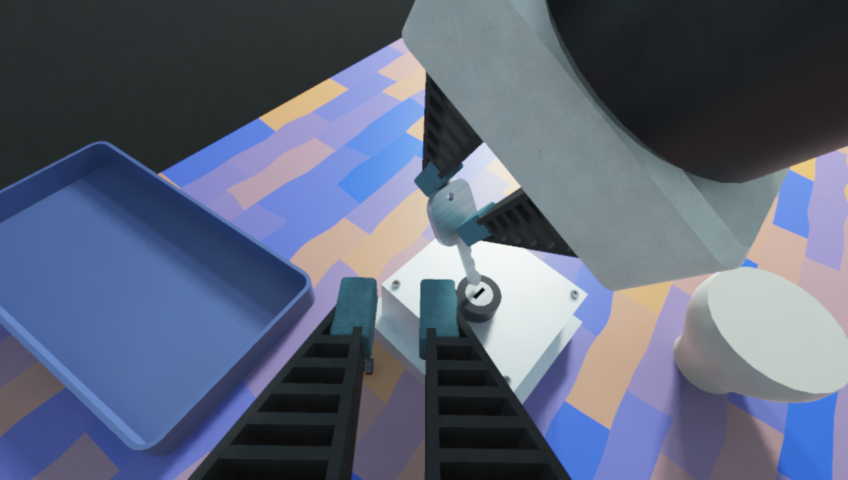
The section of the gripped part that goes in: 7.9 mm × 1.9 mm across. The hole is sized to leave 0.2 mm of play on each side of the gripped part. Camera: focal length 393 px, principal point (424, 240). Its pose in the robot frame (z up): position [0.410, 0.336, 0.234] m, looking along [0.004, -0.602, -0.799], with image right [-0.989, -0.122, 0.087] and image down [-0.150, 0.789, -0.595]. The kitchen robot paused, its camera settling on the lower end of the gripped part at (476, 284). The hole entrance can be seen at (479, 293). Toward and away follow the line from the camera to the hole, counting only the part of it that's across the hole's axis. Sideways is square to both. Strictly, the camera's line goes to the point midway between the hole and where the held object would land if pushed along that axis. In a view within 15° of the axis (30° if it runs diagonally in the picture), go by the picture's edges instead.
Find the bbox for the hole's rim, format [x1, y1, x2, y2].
[472, 286, 485, 299]
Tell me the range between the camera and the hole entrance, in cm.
20.2 cm
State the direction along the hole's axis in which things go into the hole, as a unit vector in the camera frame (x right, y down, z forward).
[-0.09, 0.60, 0.80]
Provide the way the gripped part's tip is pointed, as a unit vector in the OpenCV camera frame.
[0.32, 0.85, 0.43]
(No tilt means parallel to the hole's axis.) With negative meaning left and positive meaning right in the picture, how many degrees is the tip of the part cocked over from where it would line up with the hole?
32°
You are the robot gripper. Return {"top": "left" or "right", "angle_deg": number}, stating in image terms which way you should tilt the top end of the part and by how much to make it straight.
{"top": "right", "angle_deg": 32}
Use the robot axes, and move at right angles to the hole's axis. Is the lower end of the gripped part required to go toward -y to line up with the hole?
no
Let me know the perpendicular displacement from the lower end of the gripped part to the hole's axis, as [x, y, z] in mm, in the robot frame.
[-1.8, 3.4, 0.0]
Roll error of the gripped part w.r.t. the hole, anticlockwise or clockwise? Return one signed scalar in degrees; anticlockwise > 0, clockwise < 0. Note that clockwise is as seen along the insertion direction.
+1
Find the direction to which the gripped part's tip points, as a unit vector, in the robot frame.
[-0.44, 0.37, -0.82]
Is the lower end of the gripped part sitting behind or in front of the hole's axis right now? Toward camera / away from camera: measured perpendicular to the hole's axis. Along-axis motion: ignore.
behind
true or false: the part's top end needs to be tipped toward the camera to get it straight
true
